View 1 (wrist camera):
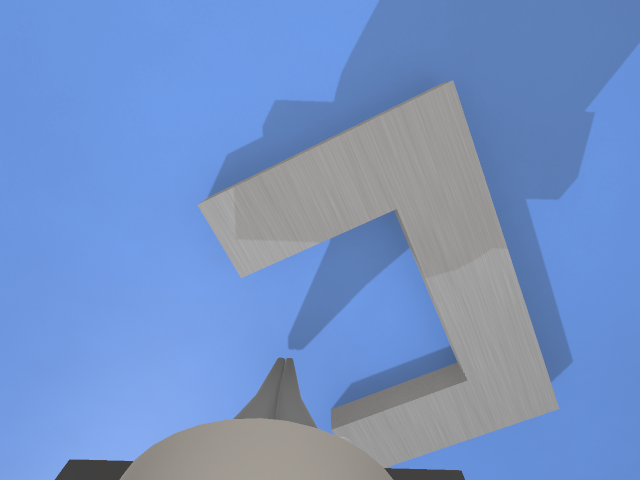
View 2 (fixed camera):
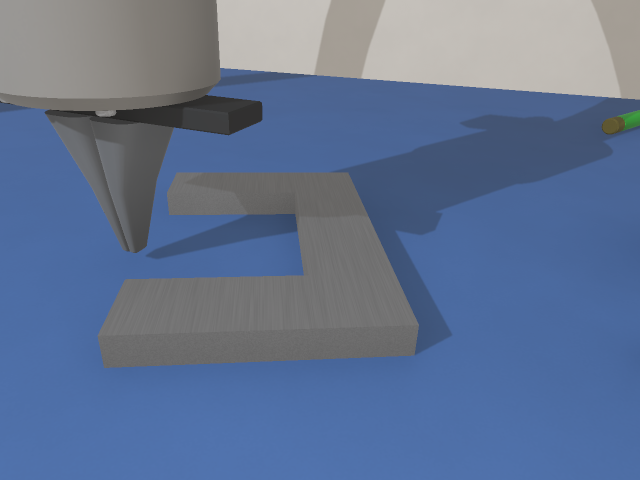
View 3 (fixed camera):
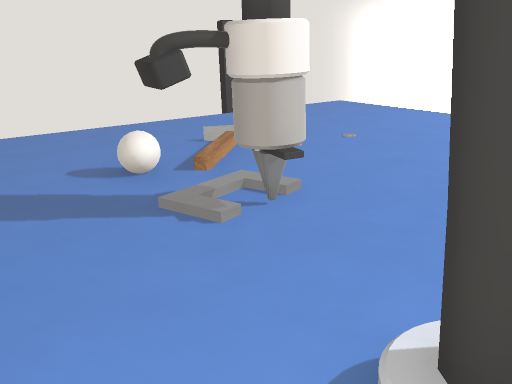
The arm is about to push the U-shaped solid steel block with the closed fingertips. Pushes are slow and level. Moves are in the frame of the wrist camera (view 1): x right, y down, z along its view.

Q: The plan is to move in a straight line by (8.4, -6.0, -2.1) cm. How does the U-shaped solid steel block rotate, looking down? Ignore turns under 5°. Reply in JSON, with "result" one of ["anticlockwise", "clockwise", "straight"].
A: {"result": "clockwise"}
